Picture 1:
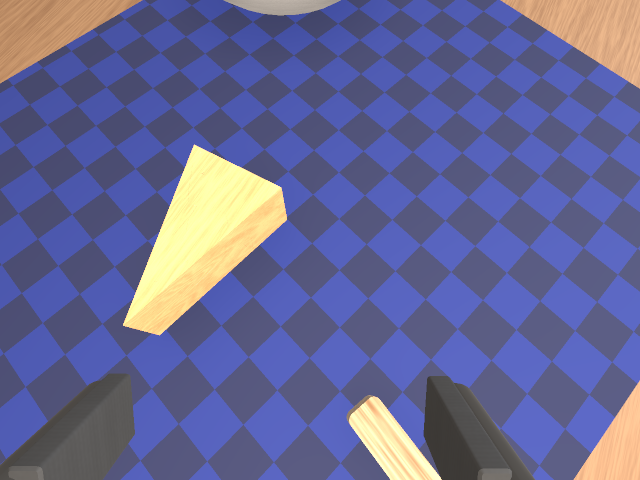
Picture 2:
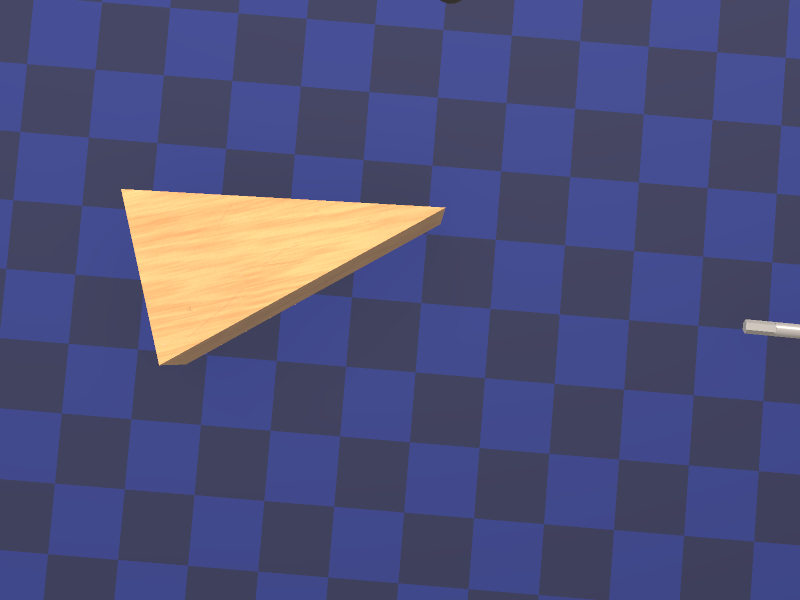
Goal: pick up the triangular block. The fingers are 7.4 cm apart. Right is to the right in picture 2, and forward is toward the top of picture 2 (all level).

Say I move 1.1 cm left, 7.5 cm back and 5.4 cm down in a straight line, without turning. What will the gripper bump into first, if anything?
Nothing
